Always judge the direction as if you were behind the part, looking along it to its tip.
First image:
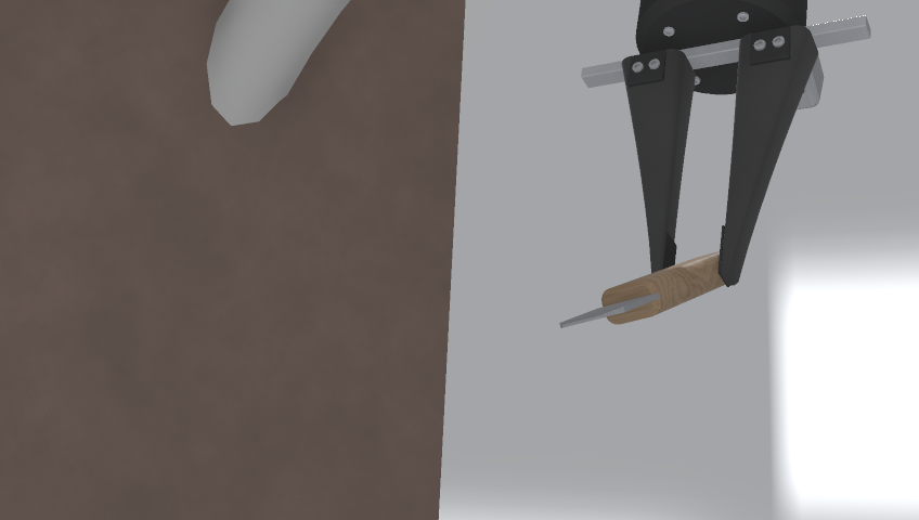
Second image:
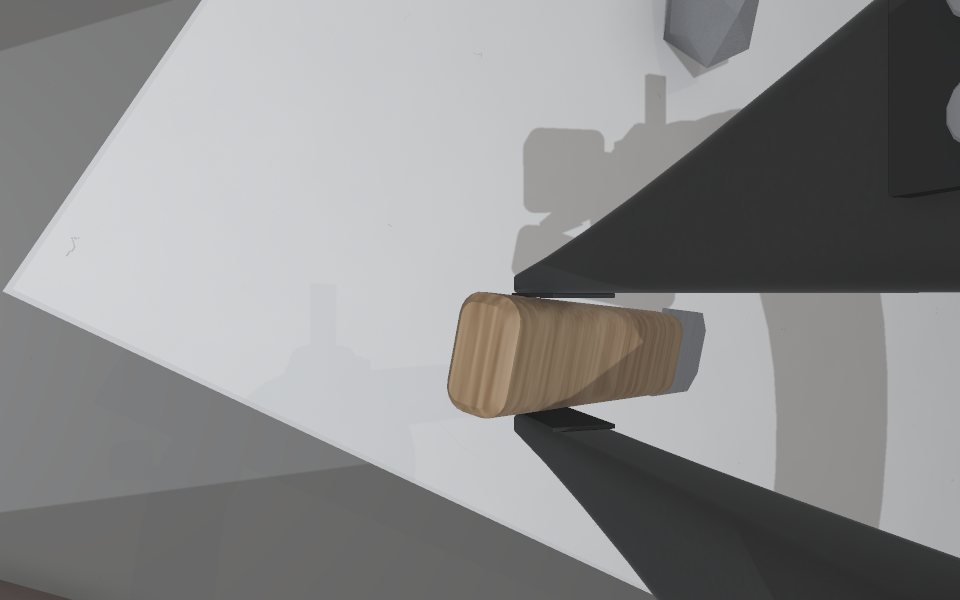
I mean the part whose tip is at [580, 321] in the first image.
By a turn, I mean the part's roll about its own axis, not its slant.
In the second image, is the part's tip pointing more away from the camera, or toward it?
away
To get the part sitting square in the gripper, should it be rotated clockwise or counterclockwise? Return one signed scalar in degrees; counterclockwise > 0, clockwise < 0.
10
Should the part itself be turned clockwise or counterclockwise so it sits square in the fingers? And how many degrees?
counterclockwise, 10°
